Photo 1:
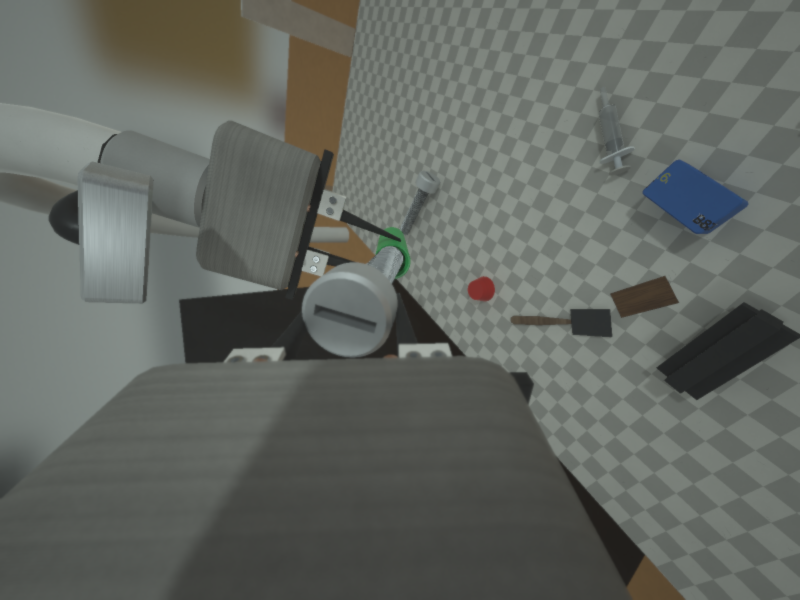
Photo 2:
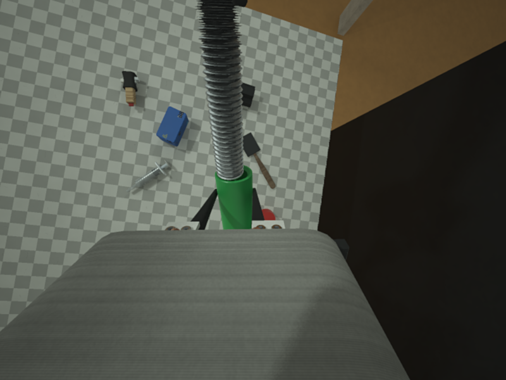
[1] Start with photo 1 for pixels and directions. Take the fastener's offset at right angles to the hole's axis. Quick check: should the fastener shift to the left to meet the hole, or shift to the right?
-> It should shift to the right.

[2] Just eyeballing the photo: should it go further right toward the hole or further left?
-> It should go further right.

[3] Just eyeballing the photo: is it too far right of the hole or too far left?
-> It's too far left.

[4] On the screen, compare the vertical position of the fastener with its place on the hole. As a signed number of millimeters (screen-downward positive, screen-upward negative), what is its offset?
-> -2.9 mm

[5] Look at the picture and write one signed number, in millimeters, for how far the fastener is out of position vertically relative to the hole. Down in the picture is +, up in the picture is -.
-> -2.9 mm

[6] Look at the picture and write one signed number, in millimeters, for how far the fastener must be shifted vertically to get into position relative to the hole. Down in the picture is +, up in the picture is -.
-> +2.9 mm

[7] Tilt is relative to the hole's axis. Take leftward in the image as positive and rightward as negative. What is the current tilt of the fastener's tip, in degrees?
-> -9°

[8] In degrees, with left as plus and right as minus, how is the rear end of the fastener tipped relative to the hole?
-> +9°

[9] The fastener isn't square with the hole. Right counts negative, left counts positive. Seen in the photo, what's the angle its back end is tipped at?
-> 9°
